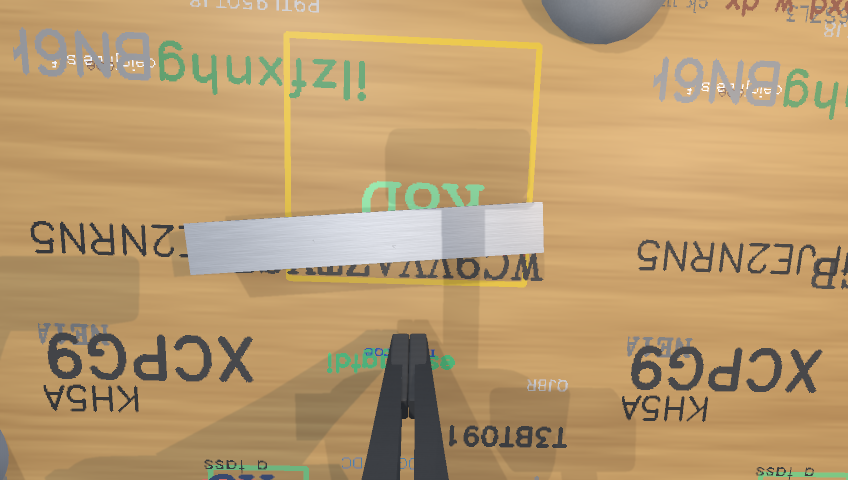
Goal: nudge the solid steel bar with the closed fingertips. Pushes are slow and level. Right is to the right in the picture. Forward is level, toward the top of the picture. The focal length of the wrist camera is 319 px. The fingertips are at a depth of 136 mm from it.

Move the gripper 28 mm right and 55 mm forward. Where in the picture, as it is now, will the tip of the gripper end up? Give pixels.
(477, 212)

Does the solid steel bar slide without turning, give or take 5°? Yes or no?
No

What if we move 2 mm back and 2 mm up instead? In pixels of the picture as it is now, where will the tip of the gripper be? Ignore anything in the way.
(409, 349)

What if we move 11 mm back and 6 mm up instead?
(409, 375)
